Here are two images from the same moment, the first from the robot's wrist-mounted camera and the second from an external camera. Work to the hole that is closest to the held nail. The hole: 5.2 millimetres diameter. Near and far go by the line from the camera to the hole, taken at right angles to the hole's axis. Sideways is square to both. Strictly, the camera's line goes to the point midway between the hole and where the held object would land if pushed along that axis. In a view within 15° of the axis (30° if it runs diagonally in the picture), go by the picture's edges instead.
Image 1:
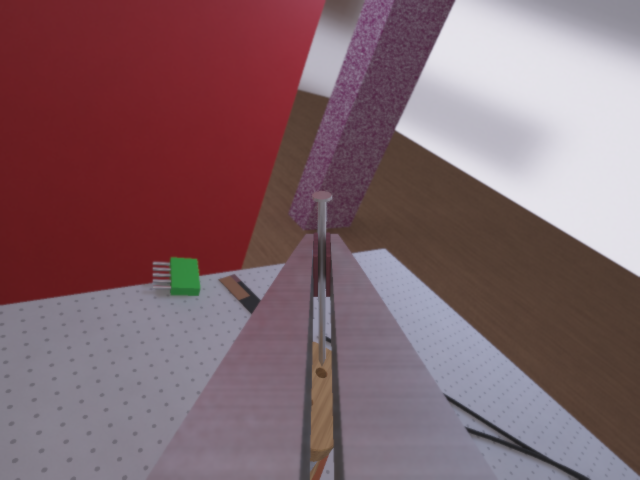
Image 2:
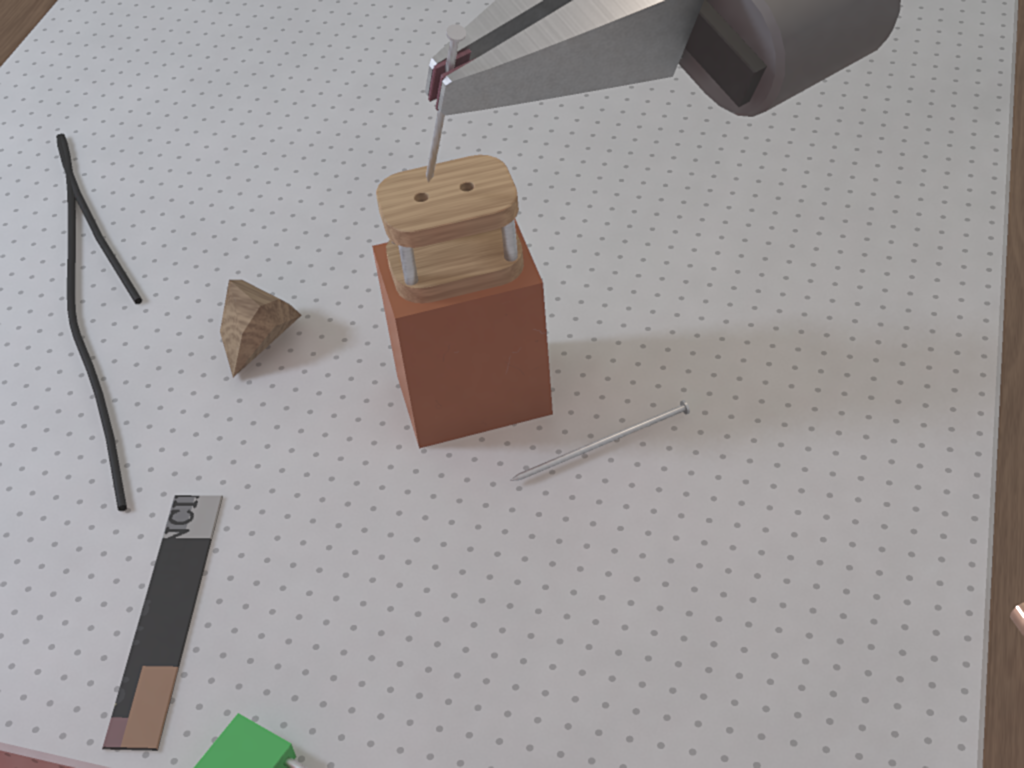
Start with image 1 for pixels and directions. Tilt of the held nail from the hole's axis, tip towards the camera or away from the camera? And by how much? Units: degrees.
9 degrees away
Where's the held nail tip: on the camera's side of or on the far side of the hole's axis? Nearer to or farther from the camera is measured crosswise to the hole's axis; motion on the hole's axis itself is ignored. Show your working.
Image 1: tip at (321, 366), hole at (321, 372)
Image 2: tip at (428, 182), hole at (421, 196)
Let g be the gap along the axis, d the offset away from image 1's camera, and s the offset to the right in image 1
s ≈ -1.1 mm
In image 1 it looks 2.4 mm out along the axis: 0.68 g + 0.73 d = 2.4
In image 2 it looks 3.3 mm across the axis (right is positive): -0.99 d - 0.11 s = 3.3
Solving: g = 7.0 mm, d = -3.2 mm
Answer: Camera's side
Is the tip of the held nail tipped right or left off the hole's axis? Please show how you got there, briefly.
Tip at (321, 366)
50 mm back along its center line: (321, 270)
If it were straight, that would be at (371, 276)
The difference has a component of 44.9 px left
At about 2.87 px/mm, that's 44.9 / 2.87 = 15.6 mm
Its rear end leans asin(15.6 / 50) = 18° that way, so its tip points right
Answer: Right
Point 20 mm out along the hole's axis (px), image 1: (338, 342)
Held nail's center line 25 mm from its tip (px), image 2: (436, 139)
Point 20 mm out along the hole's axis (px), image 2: (414, 152)
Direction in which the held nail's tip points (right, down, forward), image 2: [-0.16, 0.45, 0.88]
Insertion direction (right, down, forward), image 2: [0.07, 0.68, 0.73]
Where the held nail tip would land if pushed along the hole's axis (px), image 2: (430, 197)
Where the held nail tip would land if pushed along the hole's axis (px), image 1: (316, 376)
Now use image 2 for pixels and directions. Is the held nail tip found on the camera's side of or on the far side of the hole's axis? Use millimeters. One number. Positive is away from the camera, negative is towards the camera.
-0.8
